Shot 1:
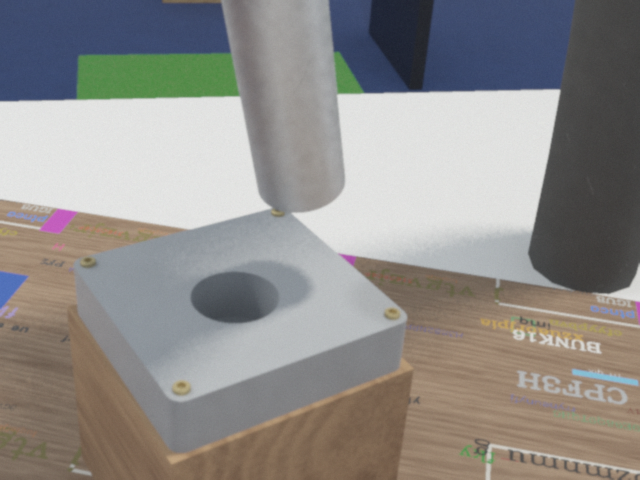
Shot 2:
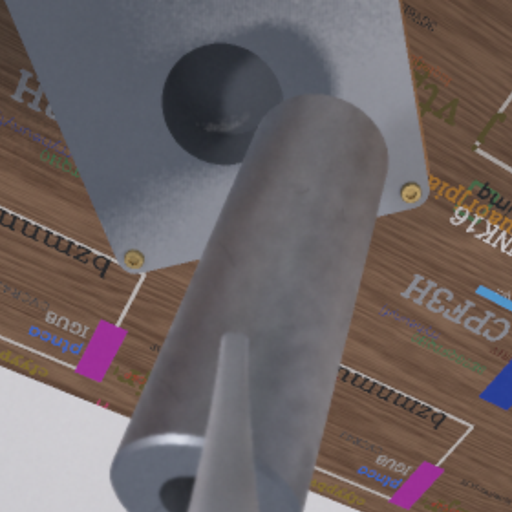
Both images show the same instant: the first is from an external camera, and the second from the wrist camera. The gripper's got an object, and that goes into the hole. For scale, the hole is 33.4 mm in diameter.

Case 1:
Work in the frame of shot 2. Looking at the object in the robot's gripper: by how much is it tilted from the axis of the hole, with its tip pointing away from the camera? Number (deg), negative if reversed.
-10

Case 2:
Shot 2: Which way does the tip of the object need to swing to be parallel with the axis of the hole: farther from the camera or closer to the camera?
Farther

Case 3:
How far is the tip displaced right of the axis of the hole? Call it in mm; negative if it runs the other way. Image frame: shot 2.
24.7

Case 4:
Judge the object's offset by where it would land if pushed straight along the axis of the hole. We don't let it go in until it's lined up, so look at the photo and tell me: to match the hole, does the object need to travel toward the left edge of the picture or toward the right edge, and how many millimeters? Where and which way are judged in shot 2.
Toward the left edge, 24.7 mm

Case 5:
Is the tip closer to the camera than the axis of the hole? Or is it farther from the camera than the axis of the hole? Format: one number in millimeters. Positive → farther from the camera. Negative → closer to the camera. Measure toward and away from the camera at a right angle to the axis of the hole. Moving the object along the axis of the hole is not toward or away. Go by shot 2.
-4.8

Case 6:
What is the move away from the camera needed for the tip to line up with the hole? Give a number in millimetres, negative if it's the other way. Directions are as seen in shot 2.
4.8

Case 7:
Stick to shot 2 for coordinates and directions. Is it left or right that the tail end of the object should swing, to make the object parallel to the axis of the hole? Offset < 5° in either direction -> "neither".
Right

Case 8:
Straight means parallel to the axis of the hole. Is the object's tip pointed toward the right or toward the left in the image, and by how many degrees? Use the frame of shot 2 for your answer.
Toward the right, 12°
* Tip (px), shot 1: (301, 182)
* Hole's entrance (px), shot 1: (235, 296)
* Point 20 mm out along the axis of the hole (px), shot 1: (236, 251)
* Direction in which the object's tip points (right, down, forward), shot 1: [0.09, 0.71, 0.70]
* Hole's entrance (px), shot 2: (222, 106)
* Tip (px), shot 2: (320, 158)
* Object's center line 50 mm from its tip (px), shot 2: (272, 298)
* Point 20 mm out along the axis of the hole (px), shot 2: (219, 135)
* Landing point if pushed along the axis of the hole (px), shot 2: (314, 91)
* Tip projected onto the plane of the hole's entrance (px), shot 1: (295, 282)
